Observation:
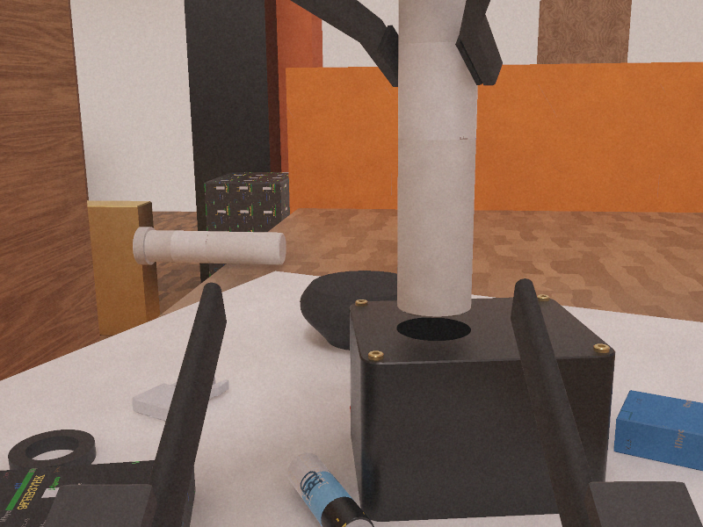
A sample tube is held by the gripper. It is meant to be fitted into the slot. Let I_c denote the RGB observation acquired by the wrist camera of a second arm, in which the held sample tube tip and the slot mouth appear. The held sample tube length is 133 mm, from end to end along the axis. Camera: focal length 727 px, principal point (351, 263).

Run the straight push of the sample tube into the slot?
Yes. It's lined up and straight, so slide it straight in.
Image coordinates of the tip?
(433, 307)
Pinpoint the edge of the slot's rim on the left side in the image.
(396, 327)
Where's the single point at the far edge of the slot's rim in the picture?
(433, 317)
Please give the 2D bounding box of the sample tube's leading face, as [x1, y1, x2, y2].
[400, 298, 467, 317]
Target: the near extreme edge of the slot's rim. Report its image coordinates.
(433, 340)
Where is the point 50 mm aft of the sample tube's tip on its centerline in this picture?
(436, 180)
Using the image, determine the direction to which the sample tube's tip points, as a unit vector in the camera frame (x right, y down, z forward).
[0.01, 0.97, 0.23]
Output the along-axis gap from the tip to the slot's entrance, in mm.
9 mm
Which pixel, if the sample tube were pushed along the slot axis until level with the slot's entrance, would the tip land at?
(433, 328)
